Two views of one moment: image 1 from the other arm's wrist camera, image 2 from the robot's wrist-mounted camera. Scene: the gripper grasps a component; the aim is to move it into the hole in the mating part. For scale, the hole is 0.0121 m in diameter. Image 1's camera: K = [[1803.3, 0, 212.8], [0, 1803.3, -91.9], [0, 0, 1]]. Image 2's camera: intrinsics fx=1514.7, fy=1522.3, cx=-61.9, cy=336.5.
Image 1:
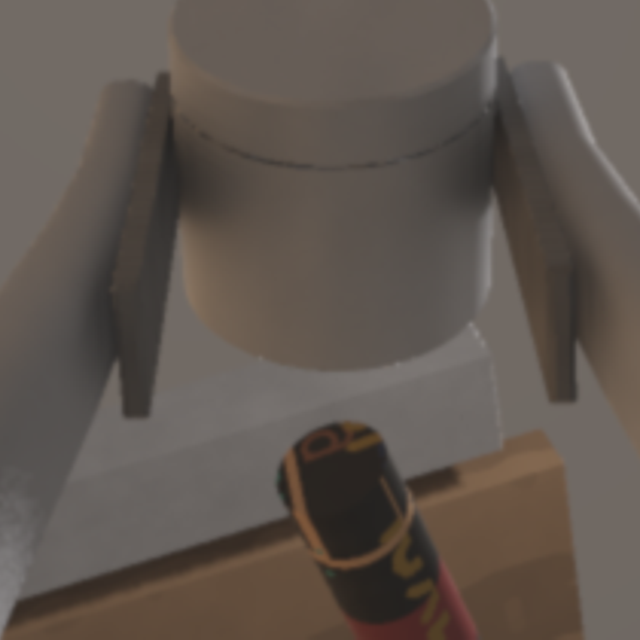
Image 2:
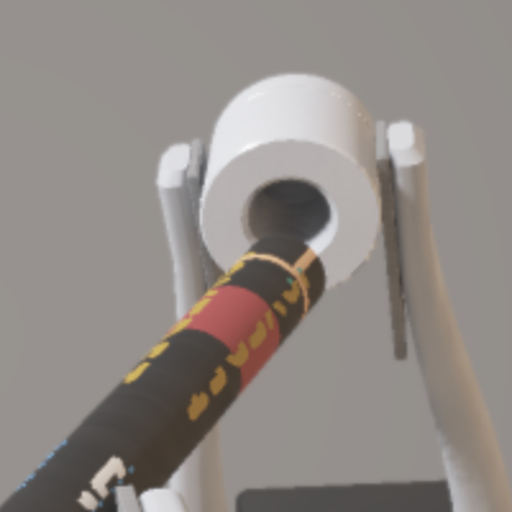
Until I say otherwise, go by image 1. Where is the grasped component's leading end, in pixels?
[331, 467]

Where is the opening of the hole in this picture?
[336, 272]

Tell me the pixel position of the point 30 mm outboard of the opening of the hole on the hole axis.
[341, 534]

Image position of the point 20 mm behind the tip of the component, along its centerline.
[400, 602]

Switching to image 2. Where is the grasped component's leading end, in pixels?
[284, 273]

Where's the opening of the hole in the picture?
[289, 219]

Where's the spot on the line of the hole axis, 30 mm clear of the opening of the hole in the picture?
[281, 320]

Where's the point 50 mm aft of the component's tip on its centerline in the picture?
[109, 468]

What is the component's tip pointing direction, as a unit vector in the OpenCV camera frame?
[0.54, -0.44, 0.72]

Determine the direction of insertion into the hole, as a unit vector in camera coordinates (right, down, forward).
[0.23, -0.50, 0.84]

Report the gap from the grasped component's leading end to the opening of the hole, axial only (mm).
26 mm

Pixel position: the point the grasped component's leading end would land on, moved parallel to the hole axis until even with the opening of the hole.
[291, 188]

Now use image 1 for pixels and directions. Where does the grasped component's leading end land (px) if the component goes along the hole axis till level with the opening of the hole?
[325, 238]

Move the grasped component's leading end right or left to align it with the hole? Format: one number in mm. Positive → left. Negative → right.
-1

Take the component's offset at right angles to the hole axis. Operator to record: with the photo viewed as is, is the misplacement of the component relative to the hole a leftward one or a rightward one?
Leftward

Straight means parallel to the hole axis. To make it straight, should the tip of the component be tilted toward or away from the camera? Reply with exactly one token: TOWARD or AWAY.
AWAY

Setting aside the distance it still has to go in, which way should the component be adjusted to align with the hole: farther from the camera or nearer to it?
Nearer

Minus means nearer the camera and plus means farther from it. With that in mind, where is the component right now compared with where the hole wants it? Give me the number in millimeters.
+5 mm

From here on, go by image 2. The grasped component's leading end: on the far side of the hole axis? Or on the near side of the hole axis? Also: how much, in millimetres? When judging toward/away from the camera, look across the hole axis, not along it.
near side, 5 mm
